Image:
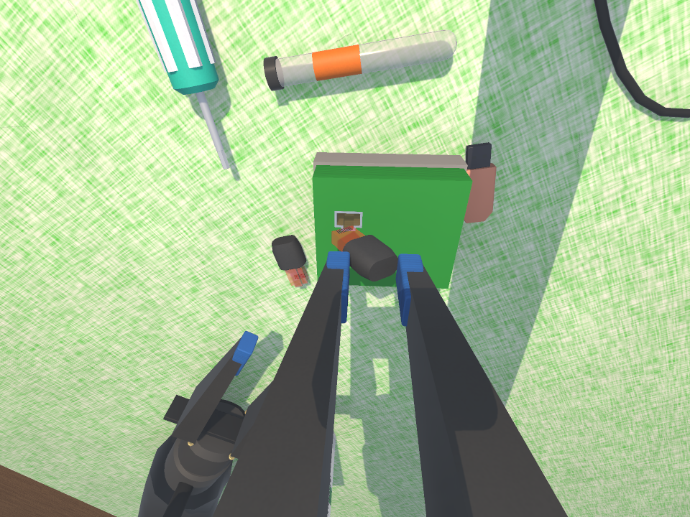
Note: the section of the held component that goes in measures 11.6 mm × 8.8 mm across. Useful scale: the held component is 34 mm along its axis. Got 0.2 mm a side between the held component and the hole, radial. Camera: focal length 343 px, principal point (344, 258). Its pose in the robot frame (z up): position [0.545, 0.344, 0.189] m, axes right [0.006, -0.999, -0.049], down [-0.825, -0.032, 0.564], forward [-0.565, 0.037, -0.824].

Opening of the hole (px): (348, 219)
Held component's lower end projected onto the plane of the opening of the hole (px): (343, 223)
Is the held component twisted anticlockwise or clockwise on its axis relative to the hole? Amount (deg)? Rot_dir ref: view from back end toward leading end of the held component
0°
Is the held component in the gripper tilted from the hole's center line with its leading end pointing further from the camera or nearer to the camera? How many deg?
Further, 4°
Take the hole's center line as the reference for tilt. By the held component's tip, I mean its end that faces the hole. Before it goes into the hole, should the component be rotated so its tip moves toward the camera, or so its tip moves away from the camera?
It should be rotated so its tip moves toward the camera.
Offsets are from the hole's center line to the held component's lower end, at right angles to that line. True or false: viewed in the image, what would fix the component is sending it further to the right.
True
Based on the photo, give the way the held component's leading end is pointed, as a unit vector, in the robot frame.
[-0.01, 0.57, -0.82]
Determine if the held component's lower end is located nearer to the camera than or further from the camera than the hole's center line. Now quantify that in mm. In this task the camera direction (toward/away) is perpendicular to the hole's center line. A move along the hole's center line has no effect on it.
Further, 2.6 mm
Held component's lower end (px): (341, 234)
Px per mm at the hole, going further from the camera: 1.7
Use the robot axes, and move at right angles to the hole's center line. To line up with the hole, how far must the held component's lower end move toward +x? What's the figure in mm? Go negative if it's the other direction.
2.3
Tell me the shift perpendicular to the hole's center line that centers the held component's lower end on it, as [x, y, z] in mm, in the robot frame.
[2.3, -2.8, 0.0]
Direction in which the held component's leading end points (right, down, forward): [-0.53, -0.47, 0.71]
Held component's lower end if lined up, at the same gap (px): (347, 230)
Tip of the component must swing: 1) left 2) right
2
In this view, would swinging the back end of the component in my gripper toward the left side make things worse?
No
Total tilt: 35°
